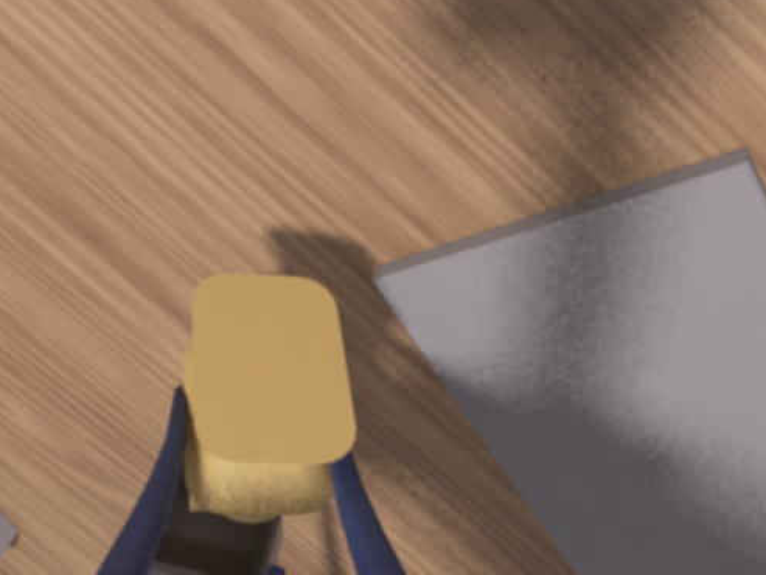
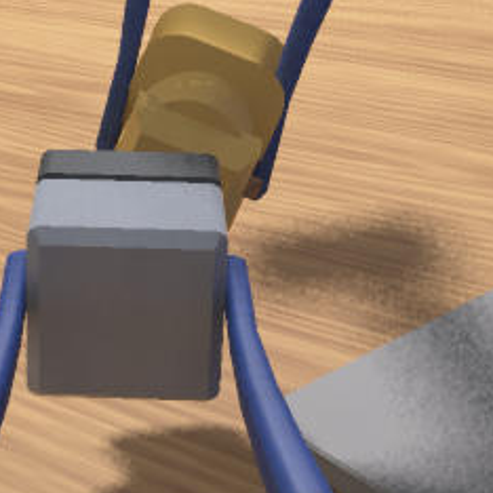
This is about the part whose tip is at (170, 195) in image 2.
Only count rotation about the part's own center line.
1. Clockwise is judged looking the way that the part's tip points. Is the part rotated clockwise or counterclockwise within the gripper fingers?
Counterclockwise

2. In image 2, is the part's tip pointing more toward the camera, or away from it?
Toward
